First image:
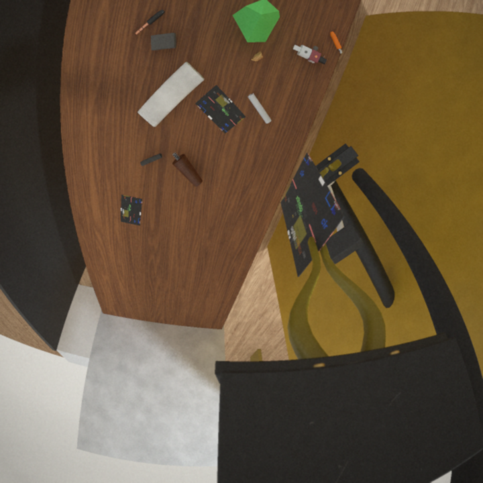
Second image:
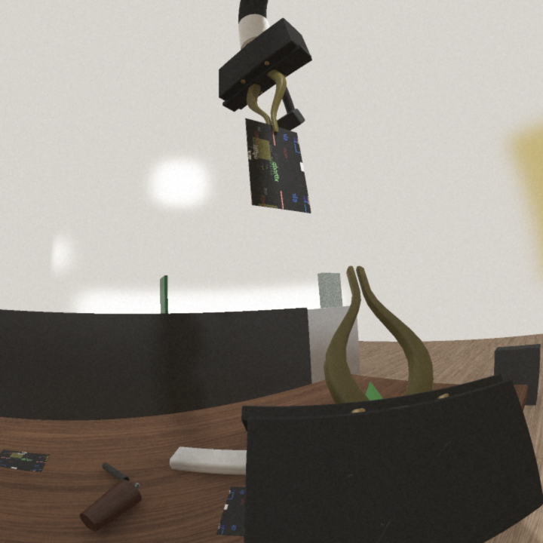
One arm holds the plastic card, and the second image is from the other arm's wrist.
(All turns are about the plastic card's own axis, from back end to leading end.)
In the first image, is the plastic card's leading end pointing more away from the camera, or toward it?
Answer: away

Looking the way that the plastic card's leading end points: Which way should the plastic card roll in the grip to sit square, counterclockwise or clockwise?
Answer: counterclockwise
